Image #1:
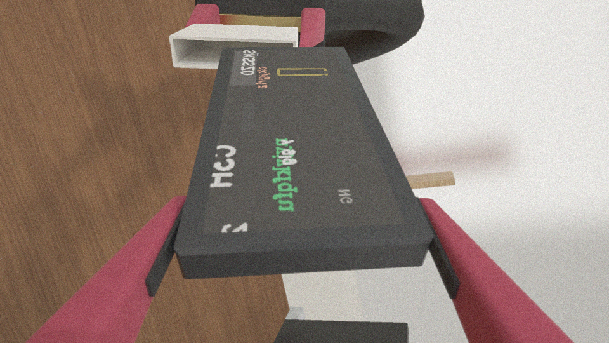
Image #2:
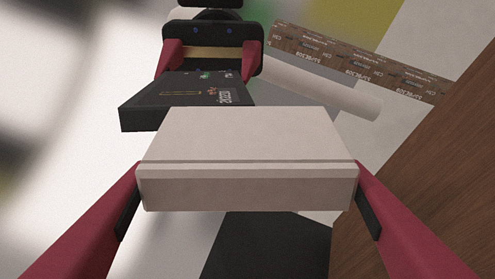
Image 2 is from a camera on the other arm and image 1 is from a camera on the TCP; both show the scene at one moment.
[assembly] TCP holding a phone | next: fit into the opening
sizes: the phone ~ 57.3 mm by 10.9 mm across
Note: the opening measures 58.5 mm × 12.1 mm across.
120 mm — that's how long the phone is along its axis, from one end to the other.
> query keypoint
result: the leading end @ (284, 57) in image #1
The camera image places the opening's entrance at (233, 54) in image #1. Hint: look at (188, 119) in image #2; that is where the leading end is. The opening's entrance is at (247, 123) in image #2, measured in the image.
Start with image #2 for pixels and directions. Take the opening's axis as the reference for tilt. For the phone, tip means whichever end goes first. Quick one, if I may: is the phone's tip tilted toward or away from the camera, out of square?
Toward

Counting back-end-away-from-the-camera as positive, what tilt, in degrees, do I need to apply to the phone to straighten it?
-11 degrees

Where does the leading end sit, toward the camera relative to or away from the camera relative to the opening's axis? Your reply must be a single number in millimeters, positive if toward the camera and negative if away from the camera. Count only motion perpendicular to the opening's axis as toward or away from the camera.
-5.6

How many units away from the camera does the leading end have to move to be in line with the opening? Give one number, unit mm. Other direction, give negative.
-5.6

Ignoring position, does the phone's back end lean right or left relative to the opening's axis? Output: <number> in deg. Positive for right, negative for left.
-3

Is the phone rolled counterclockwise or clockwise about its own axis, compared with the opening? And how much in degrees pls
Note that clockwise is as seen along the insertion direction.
1° counterclockwise

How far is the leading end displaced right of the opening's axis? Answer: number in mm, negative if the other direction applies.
-24.5

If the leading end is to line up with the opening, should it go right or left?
right

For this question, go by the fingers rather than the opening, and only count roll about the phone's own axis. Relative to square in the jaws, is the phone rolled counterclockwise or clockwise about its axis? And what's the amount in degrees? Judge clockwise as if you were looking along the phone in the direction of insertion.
1° clockwise
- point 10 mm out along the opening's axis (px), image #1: (230, 58)
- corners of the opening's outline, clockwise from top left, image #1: (172, 39), (293, 43), (292, 68), (175, 64)
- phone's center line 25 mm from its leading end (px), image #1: (286, 79)
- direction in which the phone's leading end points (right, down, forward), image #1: [-0.09, -0.63, 0.77]
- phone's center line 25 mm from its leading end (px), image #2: (192, 105)
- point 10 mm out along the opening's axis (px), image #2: (247, 113)
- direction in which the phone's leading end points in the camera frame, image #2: [0.10, 0.35, -0.93]
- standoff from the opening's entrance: 3.9 mm
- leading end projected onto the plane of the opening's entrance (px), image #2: (186, 123)
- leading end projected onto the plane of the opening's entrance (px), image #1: (284, 55)

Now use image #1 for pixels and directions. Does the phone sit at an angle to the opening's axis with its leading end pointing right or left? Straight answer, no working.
left

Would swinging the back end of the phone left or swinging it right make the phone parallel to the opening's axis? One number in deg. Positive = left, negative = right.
+5
